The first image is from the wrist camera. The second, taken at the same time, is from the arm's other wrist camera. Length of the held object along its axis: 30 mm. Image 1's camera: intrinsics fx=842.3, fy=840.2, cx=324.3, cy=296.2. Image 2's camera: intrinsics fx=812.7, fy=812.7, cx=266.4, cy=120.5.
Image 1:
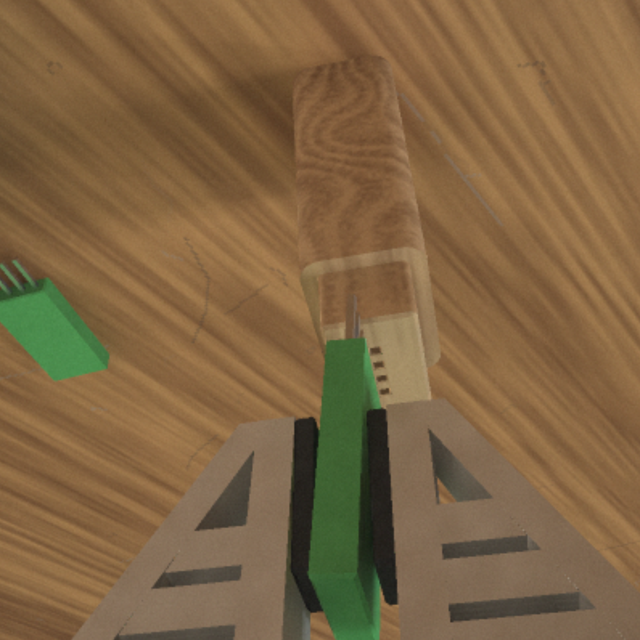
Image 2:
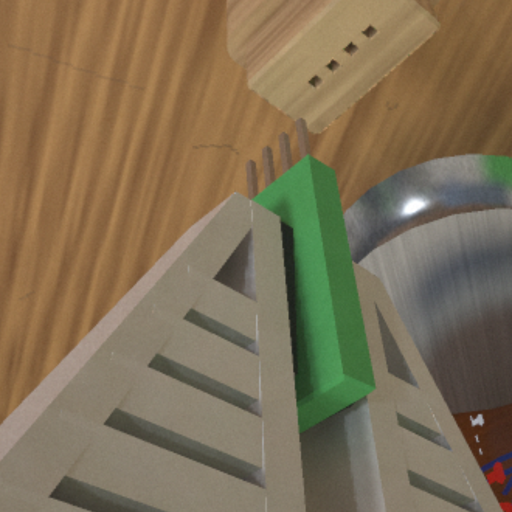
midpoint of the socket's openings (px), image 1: [380, 372]
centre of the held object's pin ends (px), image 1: [358, 323]
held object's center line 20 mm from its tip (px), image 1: [350, 496]
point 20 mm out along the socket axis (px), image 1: [399, 538]
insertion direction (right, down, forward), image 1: [-0.05, -0.73, 0.68]
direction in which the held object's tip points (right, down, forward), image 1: [0.06, -0.70, 0.71]
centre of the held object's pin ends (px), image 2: [275, 142]
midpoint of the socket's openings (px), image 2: [342, 58]
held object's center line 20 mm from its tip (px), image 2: [294, 305]
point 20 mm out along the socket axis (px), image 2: [372, 192]
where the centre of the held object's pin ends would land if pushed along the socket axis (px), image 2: [274, 130]
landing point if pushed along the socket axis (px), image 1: [356, 309]
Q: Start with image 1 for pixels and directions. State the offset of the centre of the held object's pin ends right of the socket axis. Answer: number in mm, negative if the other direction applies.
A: -1.8
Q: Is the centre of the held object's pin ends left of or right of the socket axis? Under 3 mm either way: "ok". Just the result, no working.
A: ok
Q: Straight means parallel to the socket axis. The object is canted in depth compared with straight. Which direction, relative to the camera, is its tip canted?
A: Away from the camera
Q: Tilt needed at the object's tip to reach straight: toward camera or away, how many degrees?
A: Toward, 3°
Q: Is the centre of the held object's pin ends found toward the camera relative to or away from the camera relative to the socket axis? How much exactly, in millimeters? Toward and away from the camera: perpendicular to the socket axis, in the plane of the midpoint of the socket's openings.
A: 11.0 mm toward
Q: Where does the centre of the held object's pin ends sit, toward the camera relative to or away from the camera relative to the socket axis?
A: toward
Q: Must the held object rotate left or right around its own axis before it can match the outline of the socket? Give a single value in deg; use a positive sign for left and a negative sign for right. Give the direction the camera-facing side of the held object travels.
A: 0
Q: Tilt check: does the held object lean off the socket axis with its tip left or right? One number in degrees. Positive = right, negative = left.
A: 6
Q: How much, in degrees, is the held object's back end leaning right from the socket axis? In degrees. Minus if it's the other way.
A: -6
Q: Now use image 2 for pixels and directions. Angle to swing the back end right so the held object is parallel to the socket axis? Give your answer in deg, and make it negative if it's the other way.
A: -1
